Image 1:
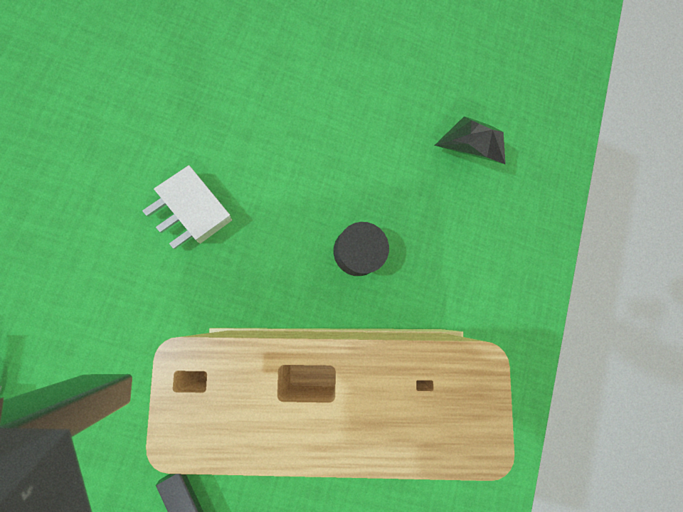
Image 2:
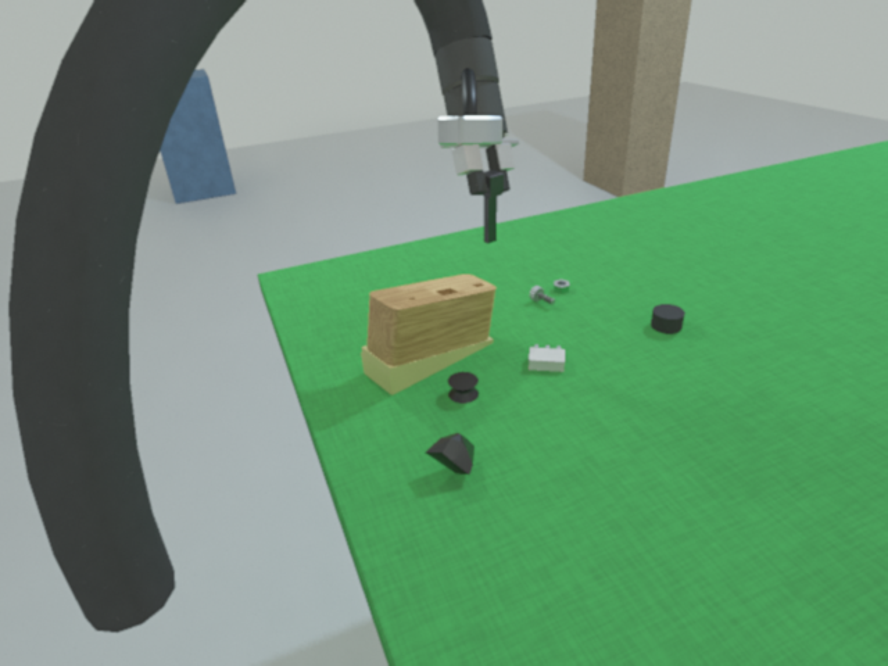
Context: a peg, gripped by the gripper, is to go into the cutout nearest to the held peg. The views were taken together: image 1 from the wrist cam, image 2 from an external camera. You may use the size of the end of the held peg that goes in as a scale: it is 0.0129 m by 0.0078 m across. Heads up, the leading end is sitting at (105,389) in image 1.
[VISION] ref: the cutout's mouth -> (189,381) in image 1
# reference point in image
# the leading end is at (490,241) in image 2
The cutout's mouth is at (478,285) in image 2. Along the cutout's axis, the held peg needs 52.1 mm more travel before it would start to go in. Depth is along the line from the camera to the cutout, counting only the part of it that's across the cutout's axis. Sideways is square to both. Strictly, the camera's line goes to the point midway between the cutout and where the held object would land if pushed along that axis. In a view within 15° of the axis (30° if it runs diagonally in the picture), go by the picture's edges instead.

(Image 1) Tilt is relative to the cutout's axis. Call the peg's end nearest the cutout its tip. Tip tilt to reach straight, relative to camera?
9° toward the camera.

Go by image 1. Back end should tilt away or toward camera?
away

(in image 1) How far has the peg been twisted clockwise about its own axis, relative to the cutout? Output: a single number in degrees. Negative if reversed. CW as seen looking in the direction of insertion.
0

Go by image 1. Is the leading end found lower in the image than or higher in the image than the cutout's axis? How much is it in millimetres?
Higher, 6.8 mm

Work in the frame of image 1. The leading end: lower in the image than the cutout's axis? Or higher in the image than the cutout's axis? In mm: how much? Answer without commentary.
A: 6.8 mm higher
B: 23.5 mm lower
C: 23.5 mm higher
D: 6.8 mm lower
A

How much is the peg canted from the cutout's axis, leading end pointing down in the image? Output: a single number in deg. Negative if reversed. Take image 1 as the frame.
-4

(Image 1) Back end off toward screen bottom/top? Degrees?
Toward screen bottom, 4°
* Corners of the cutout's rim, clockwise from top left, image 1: (173,370), (207,371), (206,392), (172,392)
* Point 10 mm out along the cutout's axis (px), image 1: (178,386)
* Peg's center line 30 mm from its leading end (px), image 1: (28,423)
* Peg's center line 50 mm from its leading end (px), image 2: (490,195)
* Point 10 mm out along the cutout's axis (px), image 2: (480,276)
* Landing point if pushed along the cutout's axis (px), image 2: (483,287)
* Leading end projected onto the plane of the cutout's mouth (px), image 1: (188,363)
